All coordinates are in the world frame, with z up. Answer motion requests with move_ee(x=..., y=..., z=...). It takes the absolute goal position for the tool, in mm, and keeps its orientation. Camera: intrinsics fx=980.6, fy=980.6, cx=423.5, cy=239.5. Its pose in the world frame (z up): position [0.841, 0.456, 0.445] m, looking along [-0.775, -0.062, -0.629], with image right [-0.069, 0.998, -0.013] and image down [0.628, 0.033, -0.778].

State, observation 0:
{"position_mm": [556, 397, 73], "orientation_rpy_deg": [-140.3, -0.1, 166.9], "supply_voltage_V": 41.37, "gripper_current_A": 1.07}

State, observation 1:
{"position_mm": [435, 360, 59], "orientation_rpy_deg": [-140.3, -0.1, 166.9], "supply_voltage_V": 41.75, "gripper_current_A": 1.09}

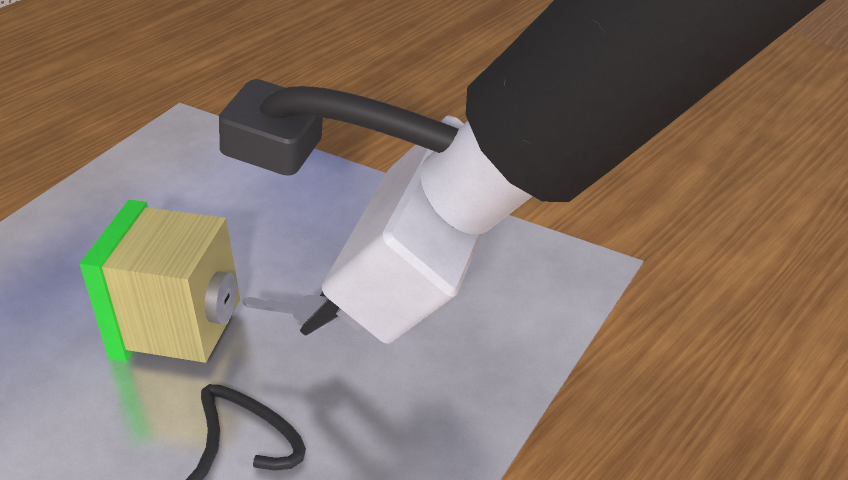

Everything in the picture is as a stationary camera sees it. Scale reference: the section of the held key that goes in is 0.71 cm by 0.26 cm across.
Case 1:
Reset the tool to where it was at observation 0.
move_ee(x=556, y=397, z=73)
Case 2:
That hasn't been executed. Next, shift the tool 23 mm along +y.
move_ee(x=435, y=383, z=59)
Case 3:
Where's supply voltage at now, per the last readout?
41.75 V
